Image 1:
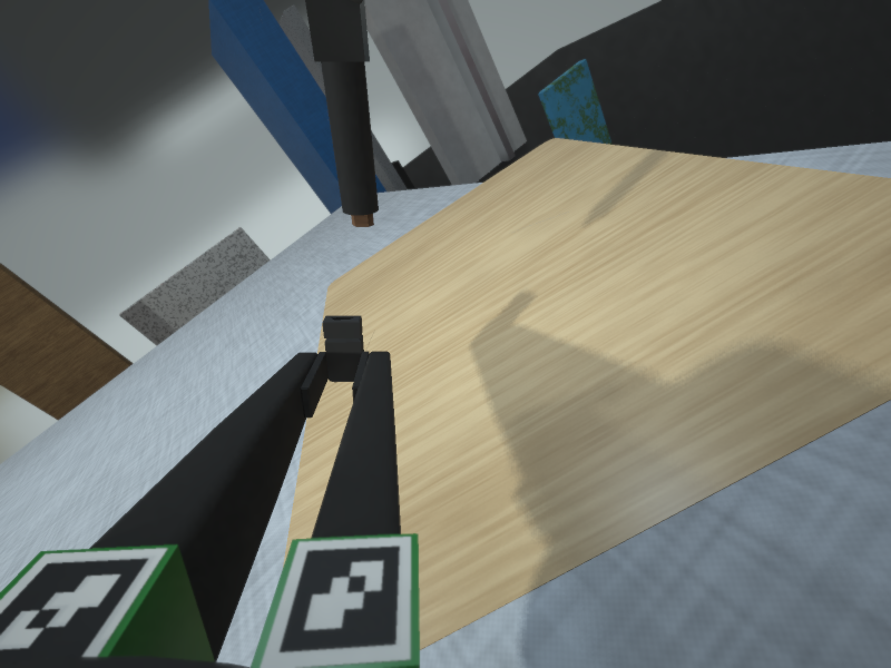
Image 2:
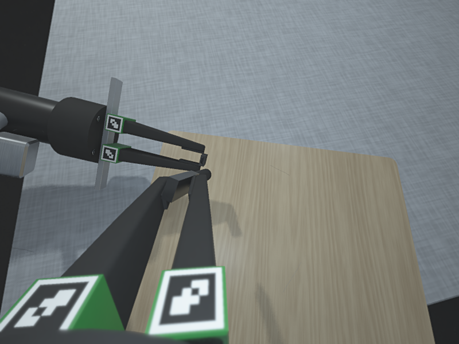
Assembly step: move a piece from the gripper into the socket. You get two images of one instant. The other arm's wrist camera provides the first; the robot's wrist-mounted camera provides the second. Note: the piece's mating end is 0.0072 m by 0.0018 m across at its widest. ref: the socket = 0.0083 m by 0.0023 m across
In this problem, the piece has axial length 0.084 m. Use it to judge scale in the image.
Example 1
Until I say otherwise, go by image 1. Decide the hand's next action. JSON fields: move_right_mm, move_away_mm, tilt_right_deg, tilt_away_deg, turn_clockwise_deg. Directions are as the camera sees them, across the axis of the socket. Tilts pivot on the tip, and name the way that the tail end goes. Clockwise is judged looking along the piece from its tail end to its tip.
{"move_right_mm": -8.8, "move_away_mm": -8.6, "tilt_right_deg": 3, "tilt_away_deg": 9, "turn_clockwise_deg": -6}
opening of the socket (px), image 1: (342, 318)
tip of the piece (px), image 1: (362, 226)
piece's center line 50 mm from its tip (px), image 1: (339, 35)
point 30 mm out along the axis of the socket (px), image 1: (333, 226)
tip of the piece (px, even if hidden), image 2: (207, 174)
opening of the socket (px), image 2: (202, 160)
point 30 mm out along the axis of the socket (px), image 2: (198, 164)
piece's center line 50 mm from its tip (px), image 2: (189, 181)
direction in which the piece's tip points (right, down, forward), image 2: [0.13, -0.09, 0.99]
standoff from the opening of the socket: 28.4 mm
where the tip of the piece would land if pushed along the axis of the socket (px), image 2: (209, 169)
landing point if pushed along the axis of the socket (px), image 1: (367, 307)
